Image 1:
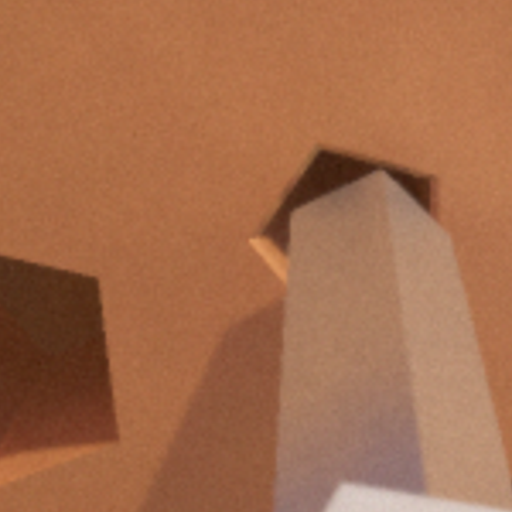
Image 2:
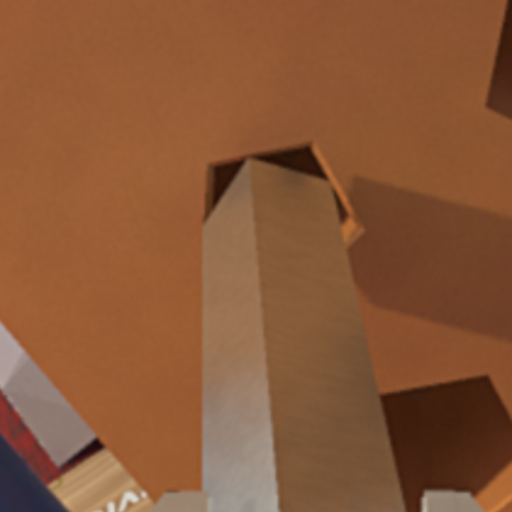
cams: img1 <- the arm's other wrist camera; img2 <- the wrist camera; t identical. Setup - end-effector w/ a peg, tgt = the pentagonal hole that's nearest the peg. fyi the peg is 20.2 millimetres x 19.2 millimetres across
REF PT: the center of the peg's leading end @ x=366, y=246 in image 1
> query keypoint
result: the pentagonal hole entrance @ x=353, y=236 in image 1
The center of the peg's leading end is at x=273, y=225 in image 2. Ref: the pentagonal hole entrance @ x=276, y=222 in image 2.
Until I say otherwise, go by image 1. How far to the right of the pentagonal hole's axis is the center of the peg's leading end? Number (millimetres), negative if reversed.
+1.8
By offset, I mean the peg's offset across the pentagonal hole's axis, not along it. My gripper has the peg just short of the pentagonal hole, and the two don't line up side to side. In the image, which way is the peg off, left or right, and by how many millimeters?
Right, 1.8 mm
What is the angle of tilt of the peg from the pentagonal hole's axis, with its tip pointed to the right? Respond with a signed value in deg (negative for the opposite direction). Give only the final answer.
-2.3
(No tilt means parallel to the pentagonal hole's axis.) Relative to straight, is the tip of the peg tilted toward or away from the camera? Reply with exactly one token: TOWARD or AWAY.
TOWARD
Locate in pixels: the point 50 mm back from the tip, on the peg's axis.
x=384, y=445
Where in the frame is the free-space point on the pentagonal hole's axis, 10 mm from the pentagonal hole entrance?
x=351, y=261
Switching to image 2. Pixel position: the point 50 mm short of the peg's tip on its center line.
x=293, y=397
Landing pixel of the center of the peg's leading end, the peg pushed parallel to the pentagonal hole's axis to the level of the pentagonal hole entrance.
x=273, y=211
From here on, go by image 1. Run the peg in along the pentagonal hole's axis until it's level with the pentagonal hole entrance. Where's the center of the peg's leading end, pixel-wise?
x=366, y=235
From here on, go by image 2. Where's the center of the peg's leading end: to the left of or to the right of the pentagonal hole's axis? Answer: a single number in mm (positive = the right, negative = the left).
-0.5
